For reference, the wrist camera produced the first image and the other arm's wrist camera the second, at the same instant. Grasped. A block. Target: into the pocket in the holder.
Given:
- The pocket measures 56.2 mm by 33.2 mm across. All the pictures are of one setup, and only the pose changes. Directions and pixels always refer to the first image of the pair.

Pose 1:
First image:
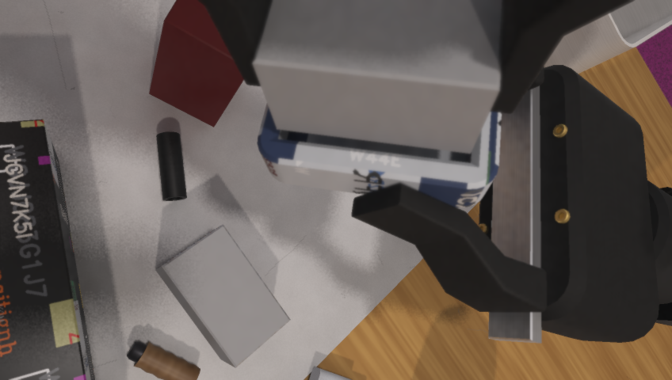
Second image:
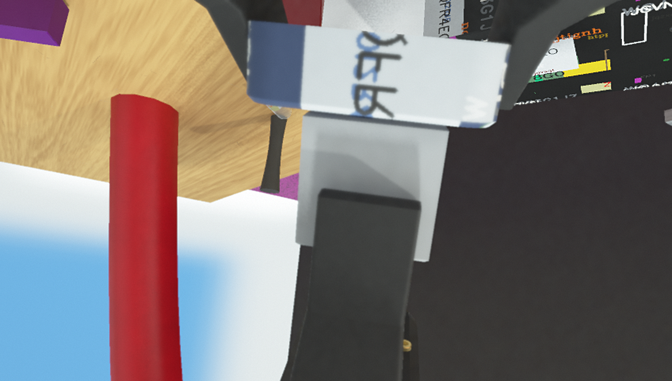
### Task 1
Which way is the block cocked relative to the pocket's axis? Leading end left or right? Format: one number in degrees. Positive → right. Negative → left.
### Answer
-0.4

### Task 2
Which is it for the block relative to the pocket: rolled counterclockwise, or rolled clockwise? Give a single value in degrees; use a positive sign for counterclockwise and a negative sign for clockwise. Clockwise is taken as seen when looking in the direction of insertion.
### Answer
0.0

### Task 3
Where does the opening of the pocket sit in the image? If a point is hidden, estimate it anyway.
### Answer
(379, 98)

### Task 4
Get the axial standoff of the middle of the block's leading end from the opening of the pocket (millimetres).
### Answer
2

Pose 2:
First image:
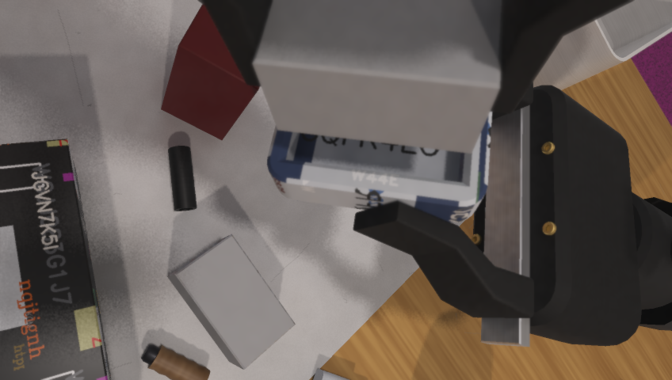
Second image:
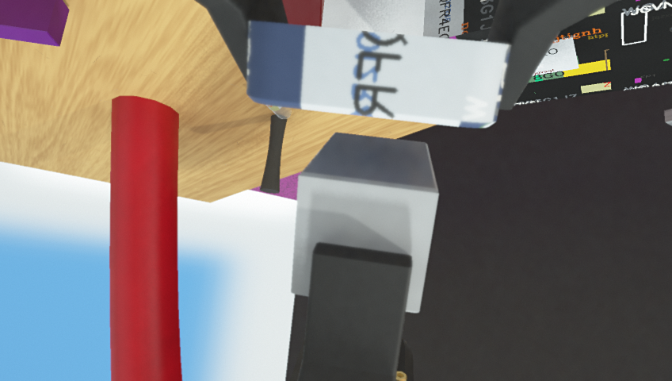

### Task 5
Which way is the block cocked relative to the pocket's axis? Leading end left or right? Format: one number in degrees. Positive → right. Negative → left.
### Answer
0.0

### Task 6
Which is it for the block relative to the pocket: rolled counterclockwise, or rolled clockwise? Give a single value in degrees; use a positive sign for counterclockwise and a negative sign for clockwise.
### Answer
0.0

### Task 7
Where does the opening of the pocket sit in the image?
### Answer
(379, 122)

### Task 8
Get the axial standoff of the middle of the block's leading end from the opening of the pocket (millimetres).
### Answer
15

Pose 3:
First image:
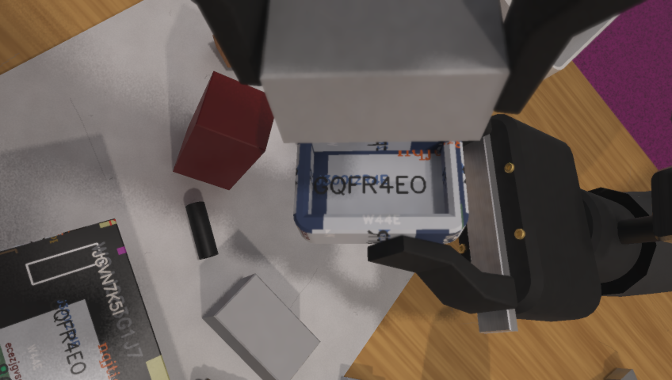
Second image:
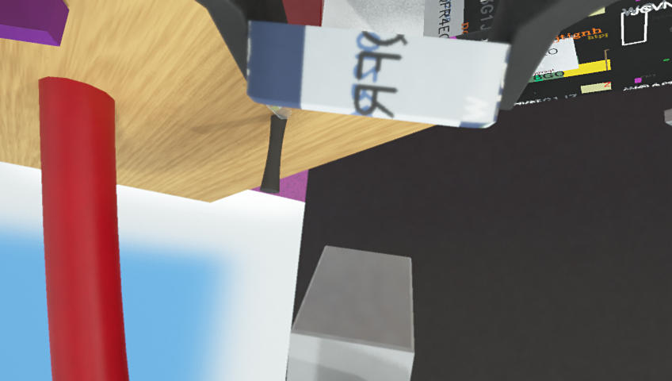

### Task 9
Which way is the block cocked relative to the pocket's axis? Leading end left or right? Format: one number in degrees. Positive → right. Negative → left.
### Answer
-0.2

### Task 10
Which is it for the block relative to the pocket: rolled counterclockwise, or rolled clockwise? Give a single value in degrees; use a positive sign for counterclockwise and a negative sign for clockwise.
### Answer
0.0

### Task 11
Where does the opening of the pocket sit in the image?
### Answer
(377, 174)

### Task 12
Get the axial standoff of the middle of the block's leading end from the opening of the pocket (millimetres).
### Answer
57

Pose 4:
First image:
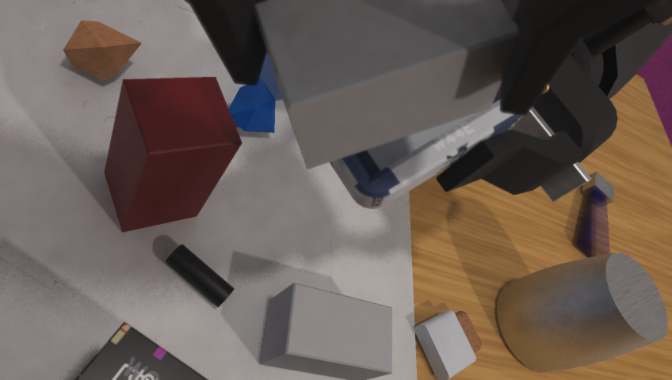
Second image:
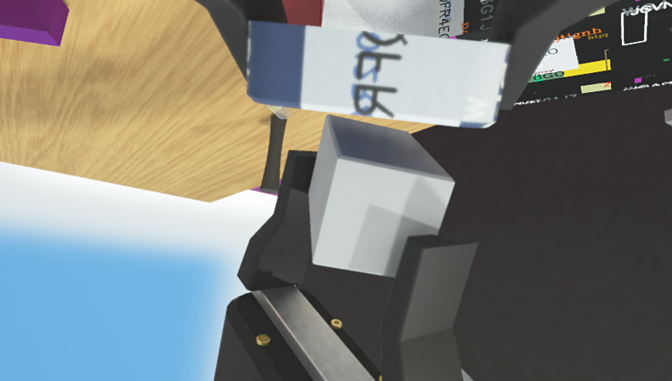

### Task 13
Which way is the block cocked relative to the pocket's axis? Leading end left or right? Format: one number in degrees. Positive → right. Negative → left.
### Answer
+6.5

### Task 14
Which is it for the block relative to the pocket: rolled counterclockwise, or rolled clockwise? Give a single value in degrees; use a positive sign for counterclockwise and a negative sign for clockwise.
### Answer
-12.9

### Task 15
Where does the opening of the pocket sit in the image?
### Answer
(414, 91)

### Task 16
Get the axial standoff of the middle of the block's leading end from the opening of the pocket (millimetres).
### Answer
15
